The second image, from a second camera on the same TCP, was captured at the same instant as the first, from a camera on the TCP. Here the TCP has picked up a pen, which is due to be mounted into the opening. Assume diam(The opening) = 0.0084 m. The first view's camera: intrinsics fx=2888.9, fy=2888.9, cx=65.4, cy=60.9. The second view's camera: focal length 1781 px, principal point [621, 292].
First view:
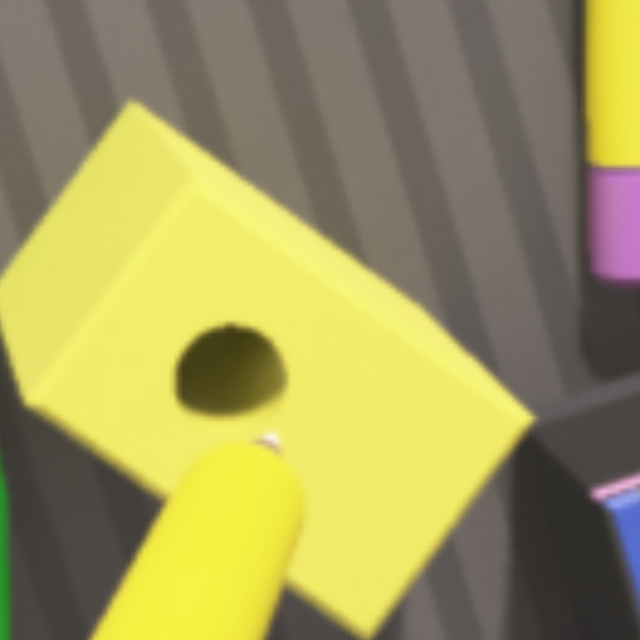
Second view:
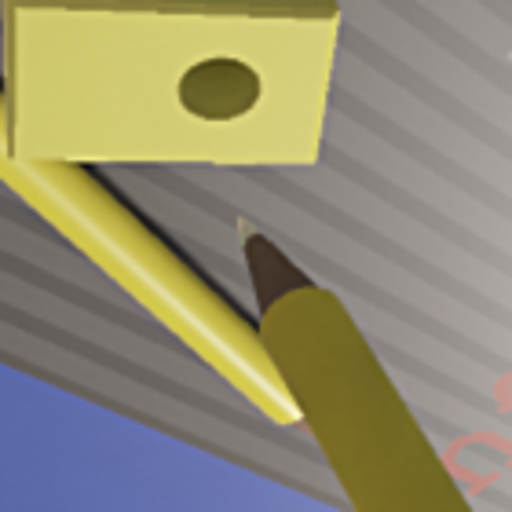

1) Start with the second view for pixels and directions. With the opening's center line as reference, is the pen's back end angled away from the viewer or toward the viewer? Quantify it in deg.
7° toward
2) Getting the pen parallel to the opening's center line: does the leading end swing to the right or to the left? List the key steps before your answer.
Leading end at [240, 219]
30 mm back along its center line: [360, 421]
If it were straight, that would be at [279, 470]
The difference has a component of 87.5 px to the right
At about 12.25 px/mm, that's 87.5 / 12.25 = 7.1 mm
Its back end leans asin(7.1 / 30) = 14° that way, so its leading end points to the left
Answer: Right
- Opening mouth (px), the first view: [230, 380]
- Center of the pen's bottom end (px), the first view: [270, 440]
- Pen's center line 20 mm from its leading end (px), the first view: [233, 523]
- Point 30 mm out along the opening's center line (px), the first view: [299, 489]
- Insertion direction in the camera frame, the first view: [-0.09, -0.11, 0.99]
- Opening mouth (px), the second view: [219, 89]
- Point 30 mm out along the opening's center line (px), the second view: [252, 306]
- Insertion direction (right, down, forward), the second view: [-0.24, -0.72, 0.65]
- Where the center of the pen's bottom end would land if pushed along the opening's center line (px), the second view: [221, 91]
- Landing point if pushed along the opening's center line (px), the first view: [230, 377]
